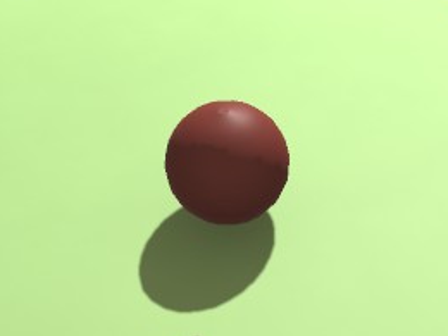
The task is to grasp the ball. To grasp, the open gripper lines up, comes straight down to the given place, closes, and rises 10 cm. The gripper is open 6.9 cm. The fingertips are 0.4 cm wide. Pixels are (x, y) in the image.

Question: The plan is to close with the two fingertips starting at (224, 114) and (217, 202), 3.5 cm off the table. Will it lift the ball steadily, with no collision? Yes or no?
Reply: Yes
